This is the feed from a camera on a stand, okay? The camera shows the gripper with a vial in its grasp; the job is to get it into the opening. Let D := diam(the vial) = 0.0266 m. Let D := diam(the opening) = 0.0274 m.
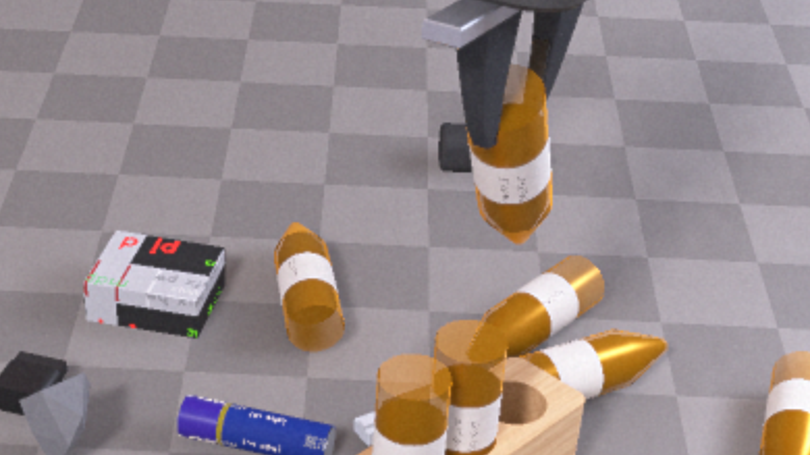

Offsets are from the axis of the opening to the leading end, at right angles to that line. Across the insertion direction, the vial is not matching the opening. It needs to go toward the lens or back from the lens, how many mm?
Toward the lens, 5.9 mm.
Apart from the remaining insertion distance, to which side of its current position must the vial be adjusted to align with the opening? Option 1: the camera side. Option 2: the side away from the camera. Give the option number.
1
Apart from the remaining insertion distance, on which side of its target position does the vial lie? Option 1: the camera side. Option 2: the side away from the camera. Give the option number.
2
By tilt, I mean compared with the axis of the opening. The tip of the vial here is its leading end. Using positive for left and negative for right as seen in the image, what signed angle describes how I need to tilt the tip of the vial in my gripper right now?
7°
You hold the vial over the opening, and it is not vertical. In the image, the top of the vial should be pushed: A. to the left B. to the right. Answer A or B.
B
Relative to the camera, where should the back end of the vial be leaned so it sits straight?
Away from the camera
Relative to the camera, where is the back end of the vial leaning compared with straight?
Toward the camera
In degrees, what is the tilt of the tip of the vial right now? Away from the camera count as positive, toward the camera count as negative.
+26°
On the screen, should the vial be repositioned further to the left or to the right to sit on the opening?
It should be repositioned further to the right.
